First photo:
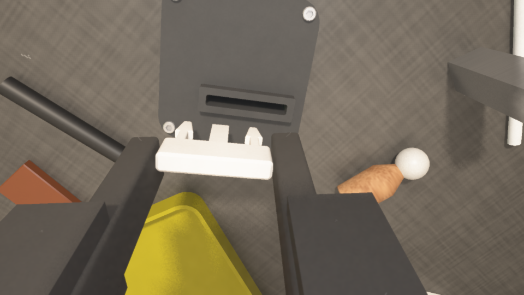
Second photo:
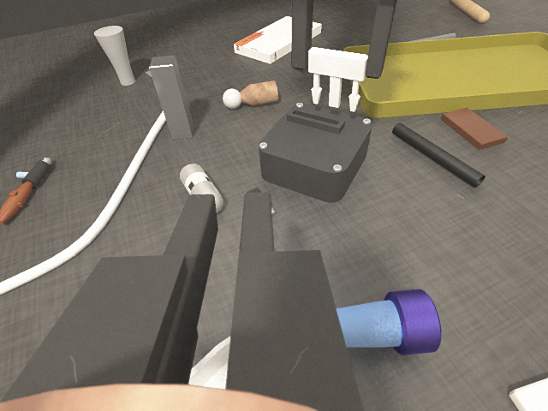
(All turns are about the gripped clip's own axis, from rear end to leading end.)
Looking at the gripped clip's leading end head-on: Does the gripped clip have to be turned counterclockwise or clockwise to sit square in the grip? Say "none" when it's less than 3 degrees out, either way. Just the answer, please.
clockwise
